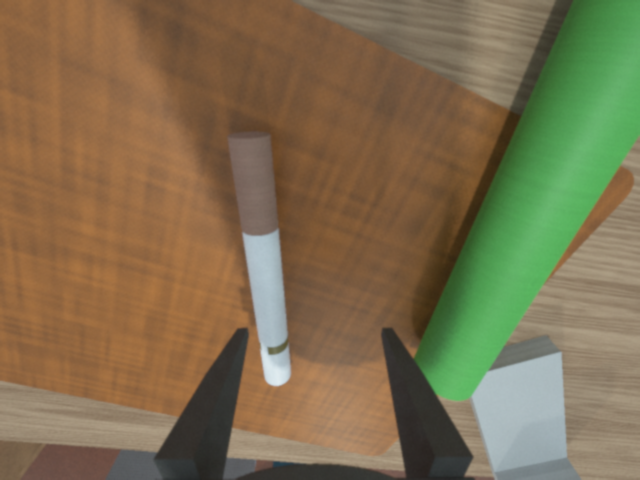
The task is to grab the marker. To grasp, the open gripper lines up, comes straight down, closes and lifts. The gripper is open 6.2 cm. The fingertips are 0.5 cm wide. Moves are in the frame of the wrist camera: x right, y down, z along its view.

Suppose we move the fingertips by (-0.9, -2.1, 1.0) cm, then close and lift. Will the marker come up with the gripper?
Yes.
